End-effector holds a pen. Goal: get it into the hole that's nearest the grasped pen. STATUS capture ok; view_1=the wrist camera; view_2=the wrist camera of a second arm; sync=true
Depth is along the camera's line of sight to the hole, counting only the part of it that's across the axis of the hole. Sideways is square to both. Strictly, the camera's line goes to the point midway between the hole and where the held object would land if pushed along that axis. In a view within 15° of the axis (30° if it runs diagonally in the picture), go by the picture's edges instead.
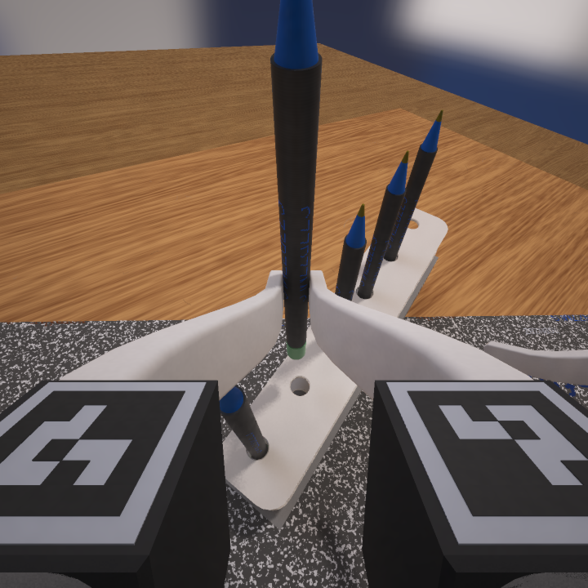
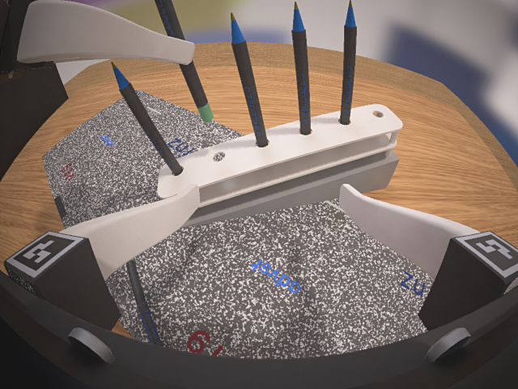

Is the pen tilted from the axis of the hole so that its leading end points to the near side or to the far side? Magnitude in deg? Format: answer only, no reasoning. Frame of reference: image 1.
0°
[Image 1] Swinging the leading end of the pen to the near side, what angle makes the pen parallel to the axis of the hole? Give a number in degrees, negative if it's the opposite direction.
0
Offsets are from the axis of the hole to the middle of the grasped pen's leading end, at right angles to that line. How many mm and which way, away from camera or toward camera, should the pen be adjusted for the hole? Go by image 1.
4.7 mm toward the camera.
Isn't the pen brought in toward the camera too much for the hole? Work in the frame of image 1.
No
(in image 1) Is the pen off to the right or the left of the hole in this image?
The left
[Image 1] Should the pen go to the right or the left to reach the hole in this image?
The right
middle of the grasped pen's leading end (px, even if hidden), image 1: (296, 352)
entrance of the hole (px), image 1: (300, 385)
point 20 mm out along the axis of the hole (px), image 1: (300, 370)
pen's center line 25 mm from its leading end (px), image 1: (296, 321)
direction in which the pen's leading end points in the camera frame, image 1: [0.00, 0.57, 0.82]
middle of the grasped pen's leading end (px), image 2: (208, 119)
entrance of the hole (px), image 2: (218, 156)
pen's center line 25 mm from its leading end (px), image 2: (194, 84)
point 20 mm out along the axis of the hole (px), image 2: (208, 134)
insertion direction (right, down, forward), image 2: [0.15, 0.56, 0.81]
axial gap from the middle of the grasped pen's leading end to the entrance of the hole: 27.2 mm
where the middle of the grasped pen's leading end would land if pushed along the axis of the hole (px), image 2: (222, 151)
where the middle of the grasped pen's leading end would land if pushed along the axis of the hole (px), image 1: (296, 375)
